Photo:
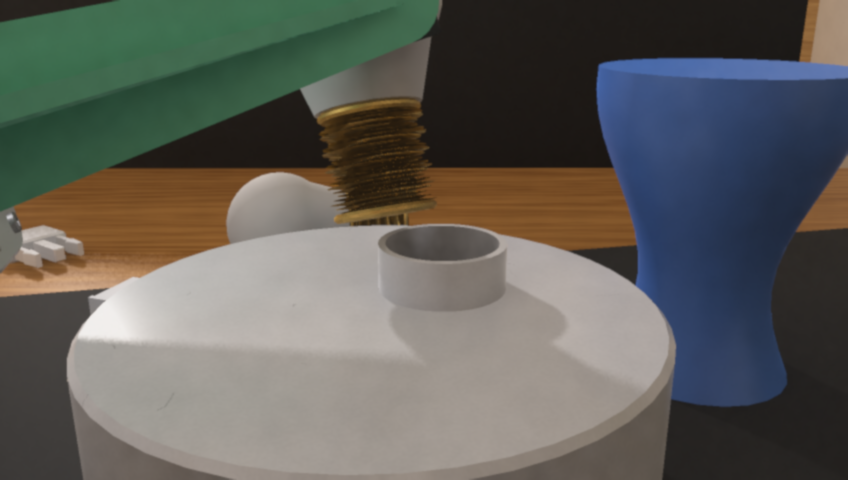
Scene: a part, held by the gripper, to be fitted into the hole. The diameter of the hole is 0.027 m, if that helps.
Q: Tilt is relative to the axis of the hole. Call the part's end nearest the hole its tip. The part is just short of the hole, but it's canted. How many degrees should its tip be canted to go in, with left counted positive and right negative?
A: +9.1°
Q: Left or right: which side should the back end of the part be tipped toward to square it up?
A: Right
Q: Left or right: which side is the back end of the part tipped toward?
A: Left
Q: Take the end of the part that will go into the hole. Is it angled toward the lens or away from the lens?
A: Toward the lens
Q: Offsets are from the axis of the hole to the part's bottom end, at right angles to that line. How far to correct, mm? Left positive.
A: -13.3 mm
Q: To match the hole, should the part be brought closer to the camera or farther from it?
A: Closer
